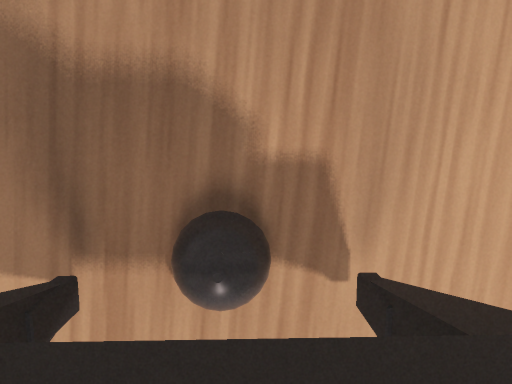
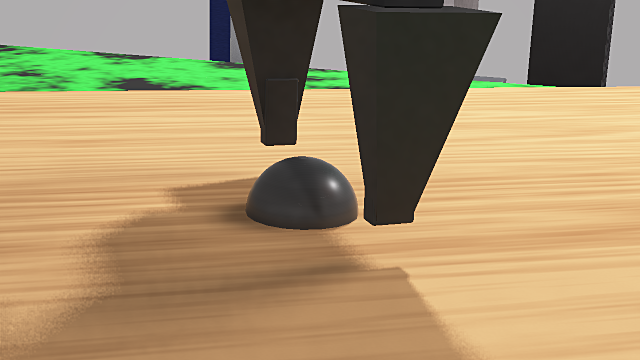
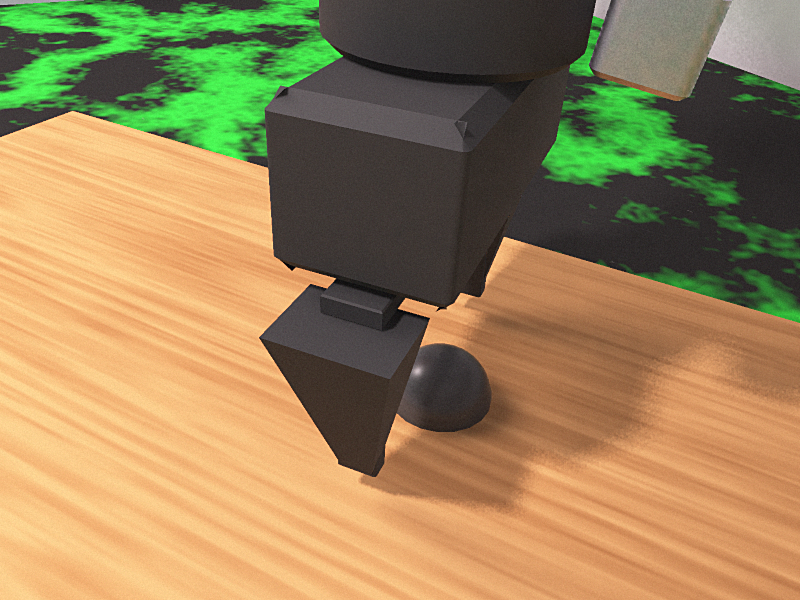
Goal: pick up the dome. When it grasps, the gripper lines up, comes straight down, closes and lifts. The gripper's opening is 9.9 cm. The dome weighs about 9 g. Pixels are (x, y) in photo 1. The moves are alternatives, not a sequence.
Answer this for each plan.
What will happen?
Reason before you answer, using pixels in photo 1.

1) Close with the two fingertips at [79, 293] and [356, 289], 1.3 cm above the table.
Way in: clear.
The fingers overlap it by 0.7 cm from their tips.
They meet a corner or a slope.
That's too steep for friction to hold.
Answer: It slips out of the fingers as they lift.

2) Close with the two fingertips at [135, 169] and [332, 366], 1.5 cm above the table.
Way in: clear.
The fingers overlap it by 0.4 cm from their tips.
They meet a corner or a slope.
That's too steep for friction to hold.
Answer: It slips out of the fingers as they lift.
